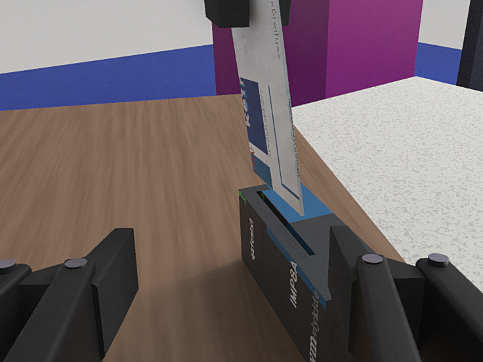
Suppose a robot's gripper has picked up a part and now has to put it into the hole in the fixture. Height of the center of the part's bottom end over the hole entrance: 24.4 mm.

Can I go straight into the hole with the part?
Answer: Not yet. Tilt the part's top 7.1° to the right and 7.5° nearer to the camera, pivoting on its lower end. Twist it 4.2° anticlockwise, as seen from its top. Shift the part 3 mm to the right and 21 mm further from the camera. Then slide it straight in.

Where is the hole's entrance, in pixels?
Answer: (282, 219)

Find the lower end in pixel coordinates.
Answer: (275, 190)

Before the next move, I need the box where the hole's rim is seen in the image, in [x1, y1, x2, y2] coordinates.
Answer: [255, 190, 315, 255]

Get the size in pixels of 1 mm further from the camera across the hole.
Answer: 1.2

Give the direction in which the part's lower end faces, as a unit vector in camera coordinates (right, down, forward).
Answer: [0.13, 0.93, 0.34]

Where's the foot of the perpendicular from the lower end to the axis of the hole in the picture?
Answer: (282, 166)

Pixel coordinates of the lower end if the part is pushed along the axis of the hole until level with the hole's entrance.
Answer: (275, 248)

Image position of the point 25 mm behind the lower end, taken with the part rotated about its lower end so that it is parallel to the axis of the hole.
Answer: (274, 123)
